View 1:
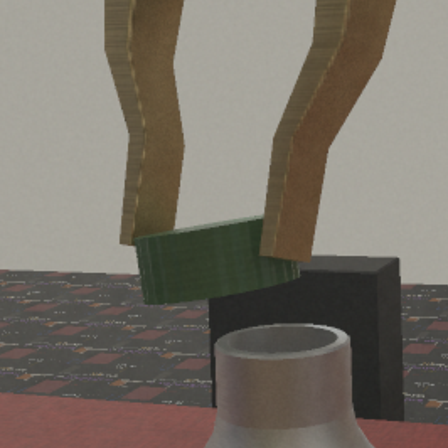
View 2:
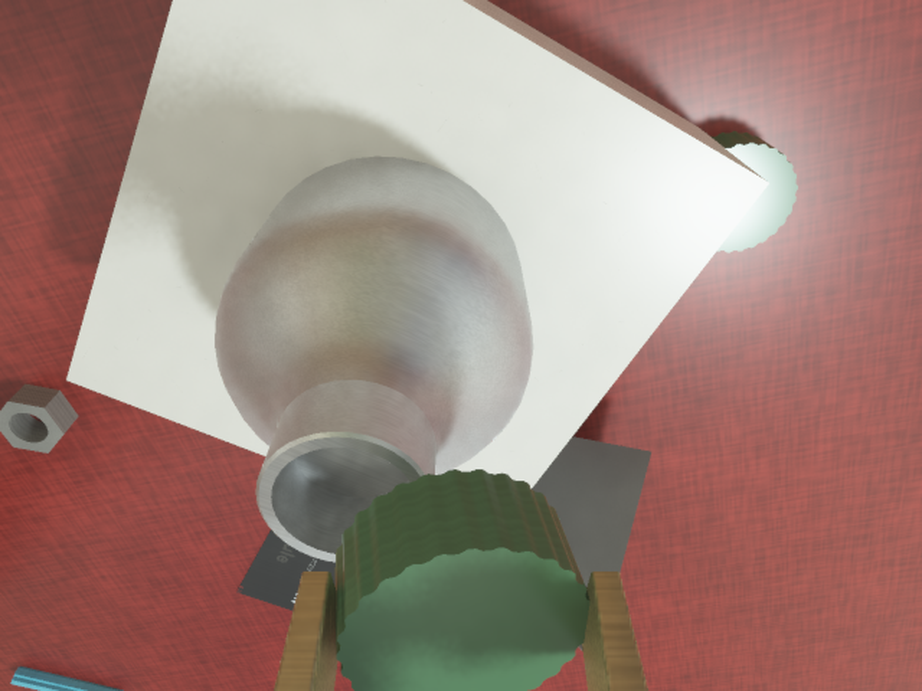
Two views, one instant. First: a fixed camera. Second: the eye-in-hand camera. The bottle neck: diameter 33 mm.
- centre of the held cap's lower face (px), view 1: [222, 289]
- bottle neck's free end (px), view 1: [282, 338]
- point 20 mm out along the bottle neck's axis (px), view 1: [280, 257]
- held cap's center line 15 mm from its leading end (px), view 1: [213, 230]
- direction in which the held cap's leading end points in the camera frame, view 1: [0.16, 0.98, -0.07]
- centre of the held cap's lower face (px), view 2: [451, 556]
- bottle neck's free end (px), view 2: [344, 504]
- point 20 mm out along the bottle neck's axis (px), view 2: [326, 593]
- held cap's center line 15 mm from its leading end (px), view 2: [465, 630]
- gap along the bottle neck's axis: 10 mm
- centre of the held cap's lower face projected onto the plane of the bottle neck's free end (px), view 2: [451, 514]
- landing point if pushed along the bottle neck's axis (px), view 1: [224, 328]
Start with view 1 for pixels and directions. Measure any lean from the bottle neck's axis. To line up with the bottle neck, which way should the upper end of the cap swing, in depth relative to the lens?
Toward the lens
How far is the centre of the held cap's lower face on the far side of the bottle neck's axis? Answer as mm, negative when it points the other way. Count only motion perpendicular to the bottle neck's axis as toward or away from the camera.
14
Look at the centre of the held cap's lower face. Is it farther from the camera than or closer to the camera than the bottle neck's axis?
farther
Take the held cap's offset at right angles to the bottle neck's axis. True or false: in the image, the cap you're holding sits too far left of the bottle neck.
True
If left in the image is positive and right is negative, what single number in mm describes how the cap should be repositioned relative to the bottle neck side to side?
-14 mm
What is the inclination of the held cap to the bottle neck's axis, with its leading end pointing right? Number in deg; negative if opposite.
7.2
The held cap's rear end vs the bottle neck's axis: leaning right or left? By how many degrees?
left, 7.2 deg
